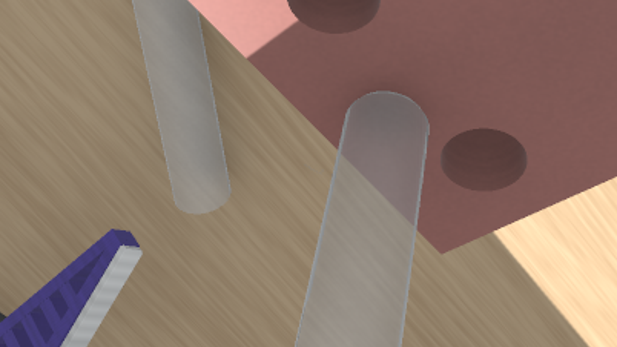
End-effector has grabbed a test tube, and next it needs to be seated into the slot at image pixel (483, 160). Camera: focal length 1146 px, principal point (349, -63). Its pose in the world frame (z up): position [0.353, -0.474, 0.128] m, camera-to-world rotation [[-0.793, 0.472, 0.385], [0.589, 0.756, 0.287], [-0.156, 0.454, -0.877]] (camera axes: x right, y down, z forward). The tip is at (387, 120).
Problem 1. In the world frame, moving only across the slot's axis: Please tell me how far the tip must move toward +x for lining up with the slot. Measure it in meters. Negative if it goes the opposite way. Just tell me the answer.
-0.006

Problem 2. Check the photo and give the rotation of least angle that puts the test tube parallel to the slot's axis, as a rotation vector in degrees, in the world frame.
[-3, -3, 0]

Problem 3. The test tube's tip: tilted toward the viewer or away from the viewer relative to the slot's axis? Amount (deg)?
0°

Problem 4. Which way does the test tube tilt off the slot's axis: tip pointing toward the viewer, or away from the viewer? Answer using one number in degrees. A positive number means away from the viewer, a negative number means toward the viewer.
0

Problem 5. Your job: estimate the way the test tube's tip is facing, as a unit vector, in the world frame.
[-0.05, -0.09, -0.99]

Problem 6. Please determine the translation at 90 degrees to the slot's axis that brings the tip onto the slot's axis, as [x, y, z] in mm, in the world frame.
[-5.8, 14.1, -1.9]

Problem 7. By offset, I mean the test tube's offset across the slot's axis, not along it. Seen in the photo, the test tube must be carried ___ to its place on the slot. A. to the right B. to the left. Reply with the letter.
A

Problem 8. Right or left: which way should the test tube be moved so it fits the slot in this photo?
right

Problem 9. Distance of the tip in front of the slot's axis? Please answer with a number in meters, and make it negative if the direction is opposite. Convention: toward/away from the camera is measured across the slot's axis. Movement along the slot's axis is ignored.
0.008

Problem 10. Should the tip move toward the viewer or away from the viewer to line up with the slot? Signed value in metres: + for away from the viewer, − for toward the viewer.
0.008

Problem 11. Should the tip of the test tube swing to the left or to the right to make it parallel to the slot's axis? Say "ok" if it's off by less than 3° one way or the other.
Left

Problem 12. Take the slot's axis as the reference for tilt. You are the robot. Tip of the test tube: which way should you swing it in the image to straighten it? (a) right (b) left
b

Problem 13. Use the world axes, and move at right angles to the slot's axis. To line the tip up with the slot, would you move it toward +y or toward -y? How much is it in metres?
+y, 0.014 m
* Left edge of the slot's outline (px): (440, 159)
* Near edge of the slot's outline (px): (485, 128)
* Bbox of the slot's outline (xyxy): [440, 128, 527, 191]
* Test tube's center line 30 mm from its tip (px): (355, 303)
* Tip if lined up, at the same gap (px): (483, 168)
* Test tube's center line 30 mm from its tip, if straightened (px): (375, 306)
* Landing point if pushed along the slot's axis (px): (388, 112)
